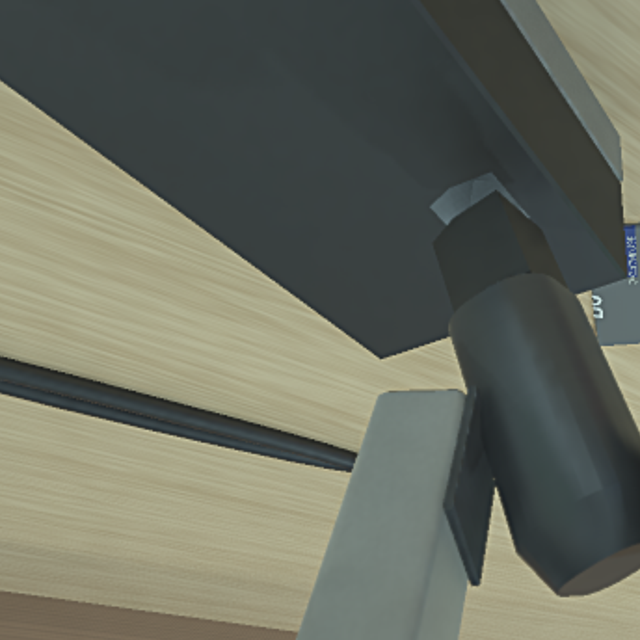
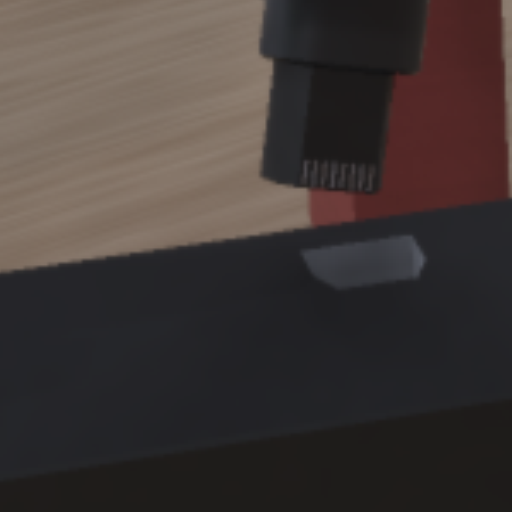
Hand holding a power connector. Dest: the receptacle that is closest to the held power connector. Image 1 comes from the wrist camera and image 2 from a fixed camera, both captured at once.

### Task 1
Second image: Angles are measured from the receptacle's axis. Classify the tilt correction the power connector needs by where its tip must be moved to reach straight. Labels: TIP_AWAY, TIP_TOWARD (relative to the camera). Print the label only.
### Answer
TIP_AWAY
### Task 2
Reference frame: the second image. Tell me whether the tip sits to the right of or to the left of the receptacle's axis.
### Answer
left
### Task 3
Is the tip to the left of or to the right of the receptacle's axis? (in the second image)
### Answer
left
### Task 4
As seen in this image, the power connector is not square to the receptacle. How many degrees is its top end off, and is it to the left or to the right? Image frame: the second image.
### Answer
10 degrees, to the right
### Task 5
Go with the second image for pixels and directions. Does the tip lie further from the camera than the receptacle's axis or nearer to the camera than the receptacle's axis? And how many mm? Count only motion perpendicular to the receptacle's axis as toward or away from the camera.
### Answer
further, 4.0 mm
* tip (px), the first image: (485, 232)
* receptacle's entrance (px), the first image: (480, 212)
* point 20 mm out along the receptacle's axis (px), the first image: (468, 301)
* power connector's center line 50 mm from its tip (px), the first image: (598, 528)
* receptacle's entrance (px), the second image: (367, 262)
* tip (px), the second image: (324, 186)
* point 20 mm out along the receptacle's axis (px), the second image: (360, 131)
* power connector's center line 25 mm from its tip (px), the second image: (346, 10)
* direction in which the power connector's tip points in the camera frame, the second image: [-0.11, 0.99, -0.05]
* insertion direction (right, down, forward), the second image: [0.01, 0.95, 0.30]
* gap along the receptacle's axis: 10.3 mm
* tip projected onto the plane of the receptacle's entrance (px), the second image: (328, 253)
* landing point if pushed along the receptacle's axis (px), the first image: (490, 188)
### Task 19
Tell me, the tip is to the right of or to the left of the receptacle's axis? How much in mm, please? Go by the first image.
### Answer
right, 1.2 mm
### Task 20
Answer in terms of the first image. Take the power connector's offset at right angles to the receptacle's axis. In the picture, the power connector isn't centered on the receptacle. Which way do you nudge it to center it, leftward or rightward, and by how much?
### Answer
Leftward, 1.2 mm
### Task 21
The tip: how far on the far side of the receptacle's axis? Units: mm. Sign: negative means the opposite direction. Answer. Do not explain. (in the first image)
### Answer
-6.6
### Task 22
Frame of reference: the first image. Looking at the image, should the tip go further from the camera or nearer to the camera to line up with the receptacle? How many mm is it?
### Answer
further, 6.6 mm
